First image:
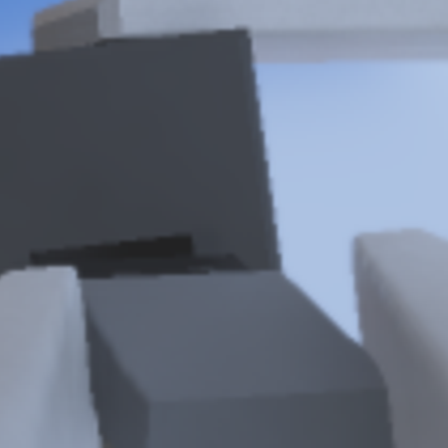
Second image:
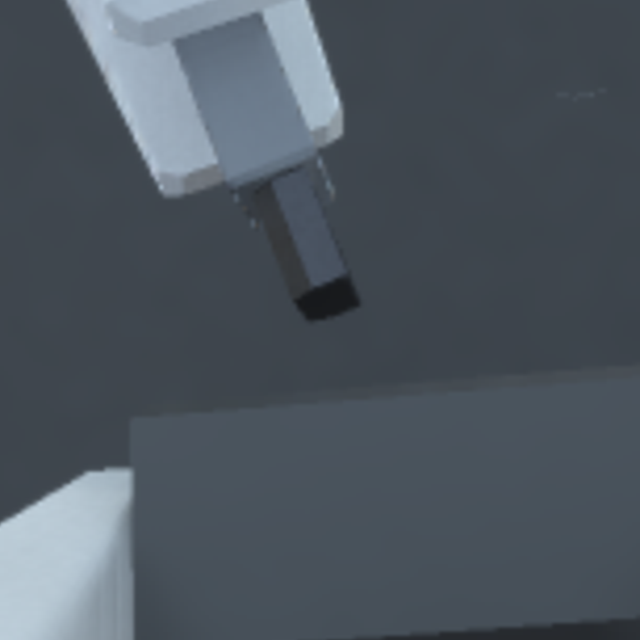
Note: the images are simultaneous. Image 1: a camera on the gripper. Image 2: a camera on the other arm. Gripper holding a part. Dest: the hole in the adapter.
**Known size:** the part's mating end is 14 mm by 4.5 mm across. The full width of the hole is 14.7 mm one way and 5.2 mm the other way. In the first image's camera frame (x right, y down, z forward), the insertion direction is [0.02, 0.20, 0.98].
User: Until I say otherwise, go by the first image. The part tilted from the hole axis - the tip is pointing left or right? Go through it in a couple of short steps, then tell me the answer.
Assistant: Tip at (152, 282)
30 mm back along its center line: (254, 418)
If it were straight, that would be at (162, 295)
The difference has a component of 91.1 px right
At about 15.32 px/mm, that's 91.1 / 15.32 = 5.9 mm
Its back end leans asin(5.9 / 30) = 11° that way, so its tip points left
Answer: Left
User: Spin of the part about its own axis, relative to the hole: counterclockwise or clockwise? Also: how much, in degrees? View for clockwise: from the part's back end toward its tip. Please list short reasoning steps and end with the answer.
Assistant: Across its tip, its midline runs from (70, 286) to (233, 279)
Matched to the hole, that would run from (70, 295) to (232, 271)
So it's rolled about 6° clockwise
Answer: Clockwise, 6°
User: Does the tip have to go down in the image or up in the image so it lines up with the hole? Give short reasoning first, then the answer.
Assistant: Tip at (152, 282), hole at (114, 272)
Gap along the axis ≈ 10.0 mm
Pushed straight in, it lands at (149, 279)
Its miss has a component of 7.7 px down in the image
Scale that way ≈ 11.29 px/mm
Offset = 7.7 / 11.29 = 0.7 mm
Answer: Up
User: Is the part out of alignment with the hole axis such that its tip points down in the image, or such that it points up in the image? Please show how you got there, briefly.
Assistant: Tip at (152, 282)
30 mm back along its center line: (254, 418)
If it were straight, that would be at (162, 295)
The difference has a component of 124.5 px down in the image
At about 15.72 px/mm, that's 124.5 / 15.72 = 7.9 mm
Its back end leans asin(7.9 / 30) = 15° that way, so its tip points up in the image
Answer: Up
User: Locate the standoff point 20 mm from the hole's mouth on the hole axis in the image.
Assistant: (114, 277)
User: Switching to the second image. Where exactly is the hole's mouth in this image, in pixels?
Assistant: (354, 444)
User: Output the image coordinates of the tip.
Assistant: (328, 303)
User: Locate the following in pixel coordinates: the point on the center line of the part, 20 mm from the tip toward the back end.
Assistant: (237, 70)
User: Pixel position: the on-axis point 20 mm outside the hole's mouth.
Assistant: (332, 198)
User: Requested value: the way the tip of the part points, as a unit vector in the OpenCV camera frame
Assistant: [0.35, 0.88, -0.32]
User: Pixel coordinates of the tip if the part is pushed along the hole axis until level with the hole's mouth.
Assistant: (339, 434)
